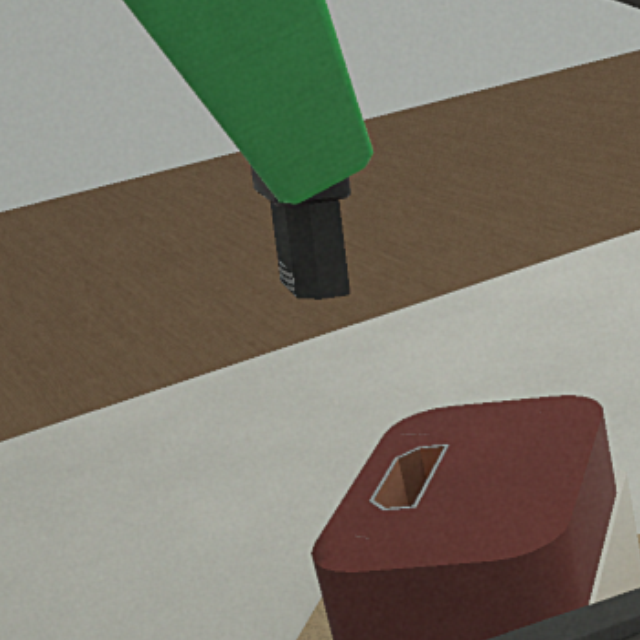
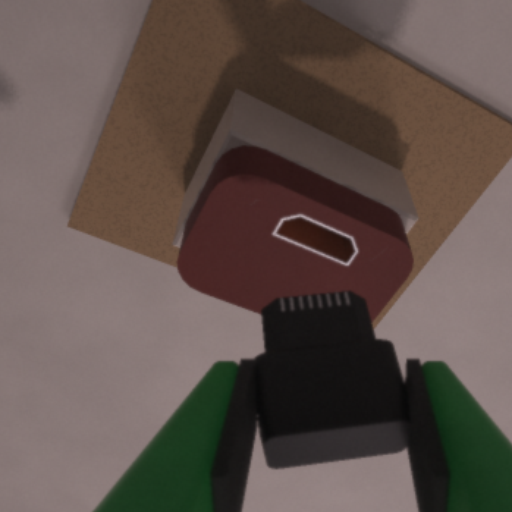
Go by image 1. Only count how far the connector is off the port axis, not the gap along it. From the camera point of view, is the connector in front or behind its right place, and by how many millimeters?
In front, 4.4 mm

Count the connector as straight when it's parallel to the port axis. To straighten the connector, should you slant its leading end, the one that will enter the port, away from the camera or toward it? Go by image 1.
away

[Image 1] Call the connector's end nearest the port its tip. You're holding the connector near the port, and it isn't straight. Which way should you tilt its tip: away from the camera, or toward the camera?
away

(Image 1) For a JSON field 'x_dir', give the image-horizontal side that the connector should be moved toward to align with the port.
right

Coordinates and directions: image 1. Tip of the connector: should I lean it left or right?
Right.

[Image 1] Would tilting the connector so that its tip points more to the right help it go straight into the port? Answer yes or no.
yes
